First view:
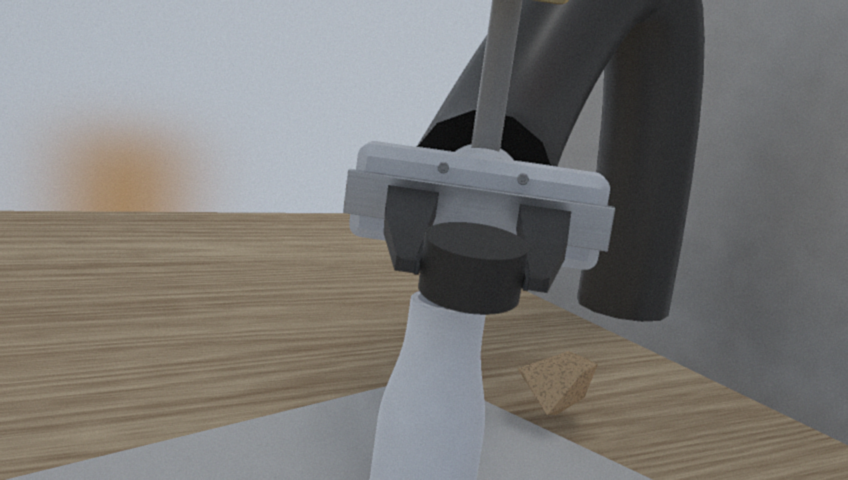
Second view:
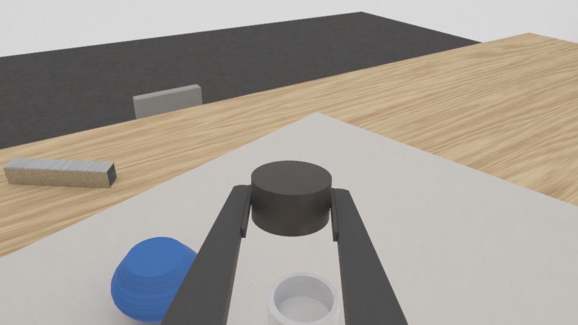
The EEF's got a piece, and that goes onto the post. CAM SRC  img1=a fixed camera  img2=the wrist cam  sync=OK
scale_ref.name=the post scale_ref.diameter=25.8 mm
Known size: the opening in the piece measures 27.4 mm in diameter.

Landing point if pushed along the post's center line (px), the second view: [289, 238]
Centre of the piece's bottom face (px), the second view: [290, 215]
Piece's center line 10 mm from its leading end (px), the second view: [291, 193]

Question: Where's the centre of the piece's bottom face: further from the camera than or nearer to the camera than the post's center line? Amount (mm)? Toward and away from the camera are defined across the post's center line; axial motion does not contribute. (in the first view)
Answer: Nearer, 31.0 mm
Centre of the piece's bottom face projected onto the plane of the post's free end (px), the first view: [462, 330]
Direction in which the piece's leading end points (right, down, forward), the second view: [-0.03, 0.92, 0.39]
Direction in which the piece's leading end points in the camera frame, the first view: [-0.13, 0.93, 0.34]
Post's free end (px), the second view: [303, 297]
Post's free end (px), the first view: [449, 300]
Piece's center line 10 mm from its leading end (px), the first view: [473, 262]

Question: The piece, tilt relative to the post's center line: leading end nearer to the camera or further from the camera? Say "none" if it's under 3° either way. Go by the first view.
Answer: Further

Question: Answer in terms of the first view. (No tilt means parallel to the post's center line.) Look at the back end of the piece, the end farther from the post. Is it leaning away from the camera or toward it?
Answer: Toward it
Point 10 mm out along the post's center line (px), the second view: [305, 277]
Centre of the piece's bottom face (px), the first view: [468, 293]
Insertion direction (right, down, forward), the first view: [-0.13, 0.97, 0.22]
